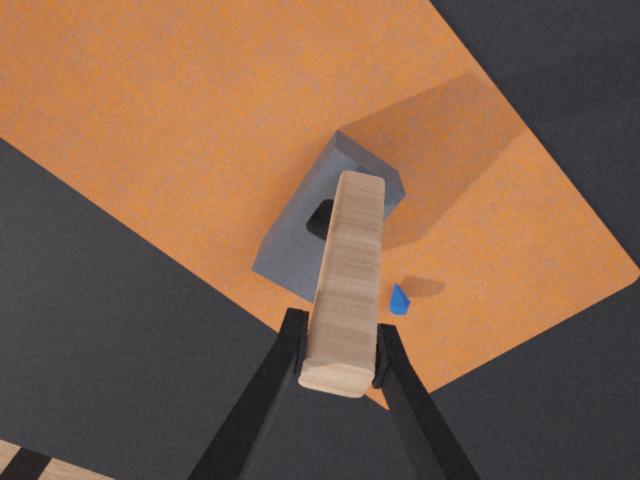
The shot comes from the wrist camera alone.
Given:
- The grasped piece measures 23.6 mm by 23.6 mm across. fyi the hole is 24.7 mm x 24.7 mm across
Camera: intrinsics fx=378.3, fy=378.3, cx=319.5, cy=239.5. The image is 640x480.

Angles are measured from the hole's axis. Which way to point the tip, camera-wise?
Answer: Away from the camera.

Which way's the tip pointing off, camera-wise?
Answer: Toward the camera.

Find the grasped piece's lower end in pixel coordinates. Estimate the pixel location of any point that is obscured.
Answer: [359, 191]

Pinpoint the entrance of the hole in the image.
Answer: [332, 223]

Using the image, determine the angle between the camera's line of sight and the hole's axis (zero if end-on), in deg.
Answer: 28.4

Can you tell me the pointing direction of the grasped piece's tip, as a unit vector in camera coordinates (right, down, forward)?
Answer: [0.15, -0.70, 0.70]

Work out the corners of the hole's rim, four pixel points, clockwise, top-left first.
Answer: [326, 195], [362, 218], [337, 248], [302, 228]

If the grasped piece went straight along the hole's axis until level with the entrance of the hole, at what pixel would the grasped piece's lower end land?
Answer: [359, 189]

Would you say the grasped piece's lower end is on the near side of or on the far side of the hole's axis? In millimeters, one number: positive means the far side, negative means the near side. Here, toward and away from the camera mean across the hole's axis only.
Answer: -21.1

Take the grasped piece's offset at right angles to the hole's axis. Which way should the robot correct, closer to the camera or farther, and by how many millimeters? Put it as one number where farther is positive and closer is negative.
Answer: +21.1 mm

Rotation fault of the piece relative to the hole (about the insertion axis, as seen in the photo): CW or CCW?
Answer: CCW

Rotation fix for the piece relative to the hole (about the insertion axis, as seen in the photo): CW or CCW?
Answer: CW

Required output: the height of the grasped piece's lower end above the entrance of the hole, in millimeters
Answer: 3.5

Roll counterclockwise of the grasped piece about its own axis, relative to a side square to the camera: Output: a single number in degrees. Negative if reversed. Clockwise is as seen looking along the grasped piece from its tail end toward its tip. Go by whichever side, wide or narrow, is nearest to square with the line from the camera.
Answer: -7.1

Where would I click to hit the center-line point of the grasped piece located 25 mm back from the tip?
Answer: [355, 223]

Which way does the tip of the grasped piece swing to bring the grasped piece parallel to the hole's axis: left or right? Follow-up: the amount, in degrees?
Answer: 5.6° left

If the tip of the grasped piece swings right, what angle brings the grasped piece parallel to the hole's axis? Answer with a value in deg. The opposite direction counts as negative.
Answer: -5.6

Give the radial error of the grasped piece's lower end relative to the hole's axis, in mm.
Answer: 25.7
